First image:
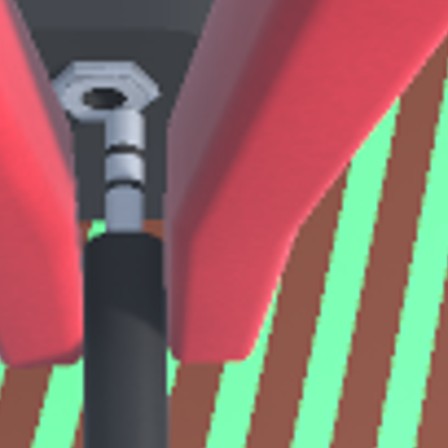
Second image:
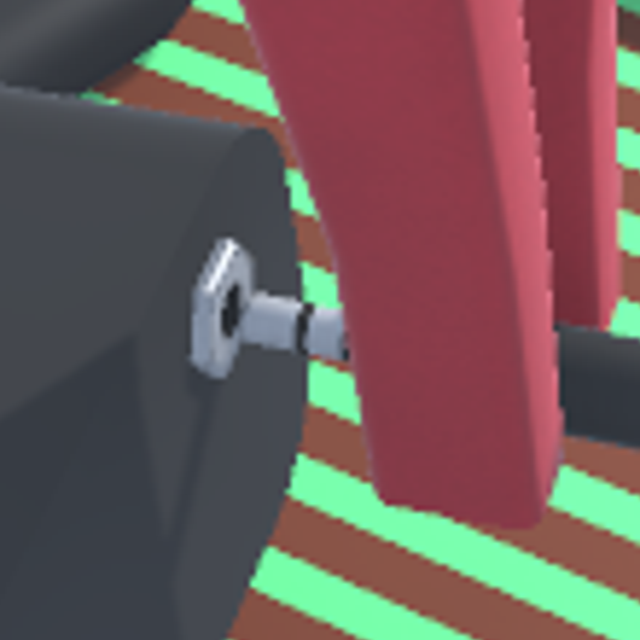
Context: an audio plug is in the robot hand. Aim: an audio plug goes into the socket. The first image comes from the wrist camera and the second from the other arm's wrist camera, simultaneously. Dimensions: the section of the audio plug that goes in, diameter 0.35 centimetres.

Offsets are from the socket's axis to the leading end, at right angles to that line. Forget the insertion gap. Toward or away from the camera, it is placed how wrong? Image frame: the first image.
Too far away from the camera
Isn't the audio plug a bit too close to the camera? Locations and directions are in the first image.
No
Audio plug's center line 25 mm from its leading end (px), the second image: [585, 383]
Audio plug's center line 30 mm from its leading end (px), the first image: [125, 411]
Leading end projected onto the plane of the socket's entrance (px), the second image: [244, 315]
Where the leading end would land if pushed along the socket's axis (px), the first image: [123, 111]
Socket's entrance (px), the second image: [231, 310]
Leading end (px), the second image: [246, 316]
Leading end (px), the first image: [123, 113]
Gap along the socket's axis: 0.000 m
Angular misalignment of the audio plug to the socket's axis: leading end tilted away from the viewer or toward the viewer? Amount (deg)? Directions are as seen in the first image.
Toward, 0.3°
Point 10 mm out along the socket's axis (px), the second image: [367, 334]
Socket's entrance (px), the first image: [103, 98]
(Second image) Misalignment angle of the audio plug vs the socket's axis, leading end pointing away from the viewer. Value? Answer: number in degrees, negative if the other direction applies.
0.6
